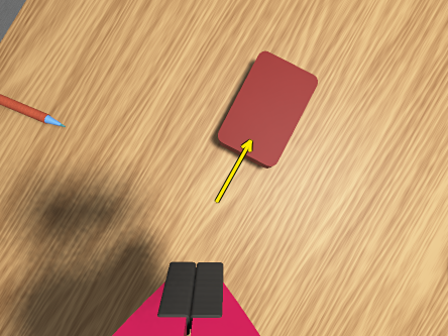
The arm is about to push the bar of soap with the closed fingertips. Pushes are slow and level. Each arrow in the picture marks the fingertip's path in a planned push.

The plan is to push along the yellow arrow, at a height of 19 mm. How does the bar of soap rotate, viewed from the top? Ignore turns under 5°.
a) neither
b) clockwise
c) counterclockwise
a
